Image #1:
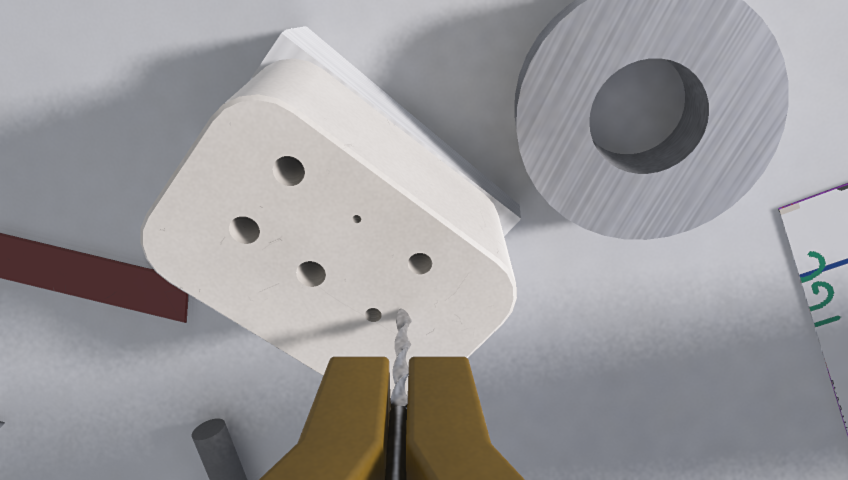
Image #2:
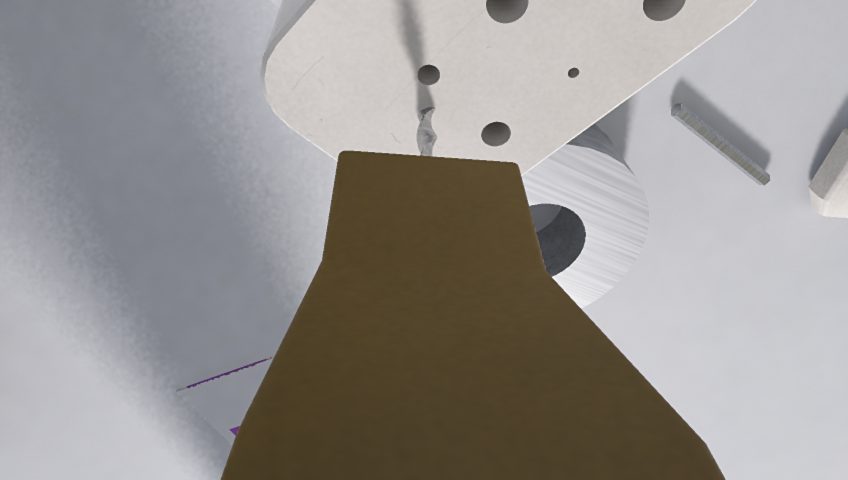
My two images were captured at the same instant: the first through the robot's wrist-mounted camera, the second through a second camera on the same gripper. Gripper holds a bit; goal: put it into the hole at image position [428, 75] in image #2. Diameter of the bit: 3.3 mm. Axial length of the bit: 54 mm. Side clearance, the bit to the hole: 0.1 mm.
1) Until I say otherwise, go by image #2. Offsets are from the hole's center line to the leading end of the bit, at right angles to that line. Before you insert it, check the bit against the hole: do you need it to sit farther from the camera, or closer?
Closer
